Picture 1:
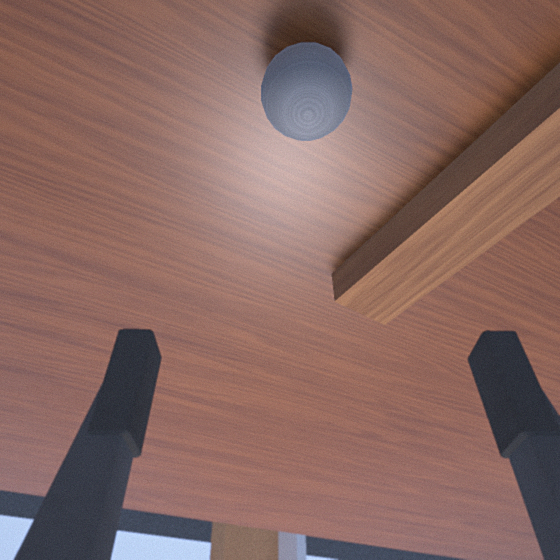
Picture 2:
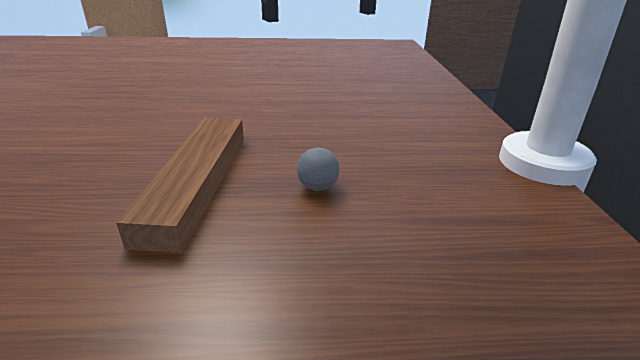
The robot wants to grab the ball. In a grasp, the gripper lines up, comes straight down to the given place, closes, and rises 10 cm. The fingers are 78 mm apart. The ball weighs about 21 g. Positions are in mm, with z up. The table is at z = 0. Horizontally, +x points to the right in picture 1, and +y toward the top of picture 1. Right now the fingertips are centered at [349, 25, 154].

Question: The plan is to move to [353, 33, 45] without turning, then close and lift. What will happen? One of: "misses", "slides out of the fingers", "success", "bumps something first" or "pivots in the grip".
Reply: misses

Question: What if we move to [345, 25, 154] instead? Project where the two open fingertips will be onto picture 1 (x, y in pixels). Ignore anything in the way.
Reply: [141, 343] and [456, 345]

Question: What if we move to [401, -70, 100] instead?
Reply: [325, 366] and [486, 367]

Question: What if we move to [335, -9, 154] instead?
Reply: [132, 409] and [391, 410]

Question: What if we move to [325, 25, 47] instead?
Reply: [149, 129] and [338, 131]

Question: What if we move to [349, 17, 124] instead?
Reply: [183, 279] and [438, 280]

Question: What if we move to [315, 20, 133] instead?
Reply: [55, 293] and [328, 294]

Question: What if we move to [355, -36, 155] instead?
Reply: [211, 449] and [437, 449]
